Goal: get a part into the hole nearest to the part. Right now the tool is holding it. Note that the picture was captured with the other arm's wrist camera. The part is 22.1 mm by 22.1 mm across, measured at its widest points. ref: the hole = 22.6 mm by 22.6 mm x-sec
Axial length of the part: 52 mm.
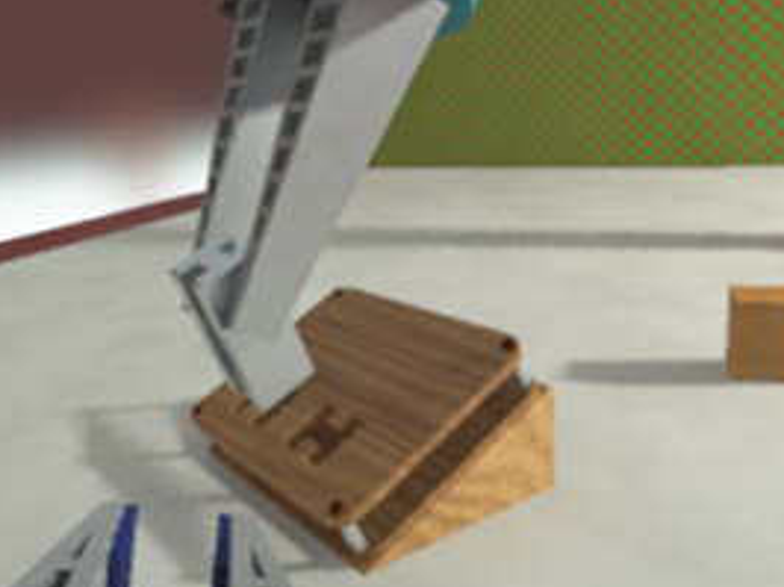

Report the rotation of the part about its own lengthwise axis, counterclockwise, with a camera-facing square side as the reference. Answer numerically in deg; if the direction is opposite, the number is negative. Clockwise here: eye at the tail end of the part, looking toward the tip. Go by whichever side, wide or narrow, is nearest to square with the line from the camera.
20
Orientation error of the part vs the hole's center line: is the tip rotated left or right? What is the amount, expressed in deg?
left, 4 degrees
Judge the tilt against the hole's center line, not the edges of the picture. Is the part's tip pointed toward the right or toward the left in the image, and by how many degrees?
Toward the left, 4°
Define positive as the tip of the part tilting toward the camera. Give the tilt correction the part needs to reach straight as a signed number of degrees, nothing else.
4
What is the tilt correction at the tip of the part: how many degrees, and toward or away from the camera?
4° toward the camera
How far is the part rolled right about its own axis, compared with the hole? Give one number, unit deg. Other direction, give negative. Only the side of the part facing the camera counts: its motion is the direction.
0
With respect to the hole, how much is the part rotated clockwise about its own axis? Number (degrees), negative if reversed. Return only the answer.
0
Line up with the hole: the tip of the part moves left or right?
right
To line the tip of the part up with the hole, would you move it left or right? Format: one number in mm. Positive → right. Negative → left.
5.7
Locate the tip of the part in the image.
(272, 381)
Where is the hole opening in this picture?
(320, 432)
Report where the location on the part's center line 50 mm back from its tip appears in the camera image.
(213, 263)
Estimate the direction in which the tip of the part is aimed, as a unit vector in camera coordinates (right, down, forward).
[0.38, 0.80, 0.47]
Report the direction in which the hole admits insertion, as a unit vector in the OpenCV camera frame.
[0.45, 0.79, 0.41]
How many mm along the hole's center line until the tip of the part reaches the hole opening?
29.9 mm
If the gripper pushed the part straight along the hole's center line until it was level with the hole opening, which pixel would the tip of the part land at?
(308, 443)
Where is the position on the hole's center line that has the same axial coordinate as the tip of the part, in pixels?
(285, 370)
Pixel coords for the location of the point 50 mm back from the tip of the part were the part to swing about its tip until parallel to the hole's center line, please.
(202, 263)
